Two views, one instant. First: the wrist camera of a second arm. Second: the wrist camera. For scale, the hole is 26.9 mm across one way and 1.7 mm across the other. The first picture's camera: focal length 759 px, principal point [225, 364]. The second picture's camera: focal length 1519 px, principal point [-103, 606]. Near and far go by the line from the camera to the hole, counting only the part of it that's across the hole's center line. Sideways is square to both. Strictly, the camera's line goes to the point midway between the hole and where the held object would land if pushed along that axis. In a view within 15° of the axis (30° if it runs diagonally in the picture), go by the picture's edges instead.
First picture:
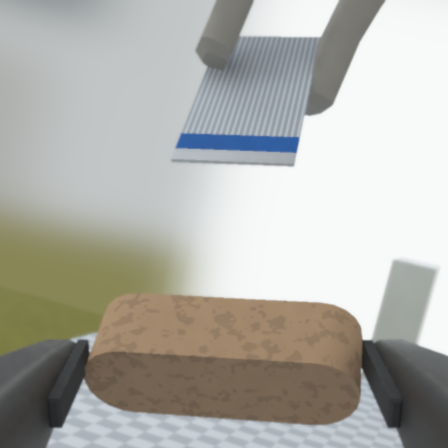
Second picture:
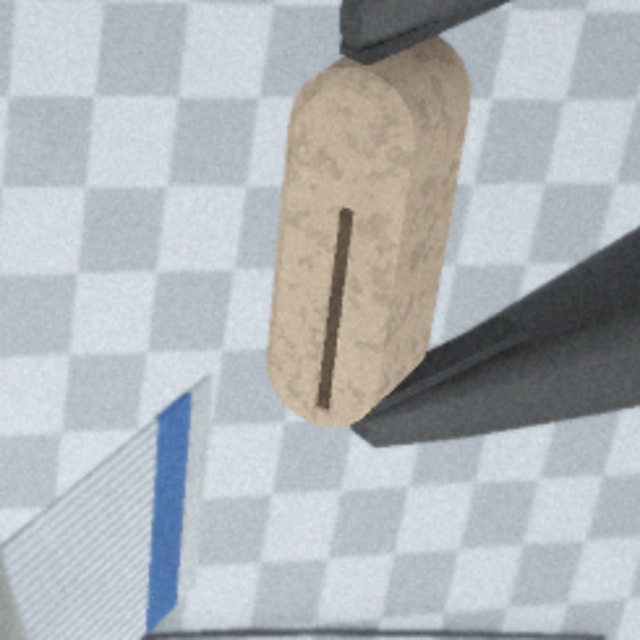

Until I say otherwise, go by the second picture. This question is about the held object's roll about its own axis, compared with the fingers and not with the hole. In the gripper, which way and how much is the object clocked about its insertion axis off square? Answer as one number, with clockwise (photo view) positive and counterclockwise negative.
28°
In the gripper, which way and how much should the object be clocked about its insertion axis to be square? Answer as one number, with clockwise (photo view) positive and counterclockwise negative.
-28°
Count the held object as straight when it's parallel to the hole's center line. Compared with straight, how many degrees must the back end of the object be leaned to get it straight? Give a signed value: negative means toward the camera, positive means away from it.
+2°
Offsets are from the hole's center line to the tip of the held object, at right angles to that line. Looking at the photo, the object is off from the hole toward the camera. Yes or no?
Yes
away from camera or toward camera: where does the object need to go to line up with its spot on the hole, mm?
away from camera, 4 mm
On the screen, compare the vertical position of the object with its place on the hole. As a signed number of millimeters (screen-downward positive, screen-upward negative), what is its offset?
+5 mm
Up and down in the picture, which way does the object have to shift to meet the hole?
Up
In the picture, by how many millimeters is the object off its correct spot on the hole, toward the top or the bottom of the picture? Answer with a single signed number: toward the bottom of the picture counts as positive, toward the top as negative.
+5 mm
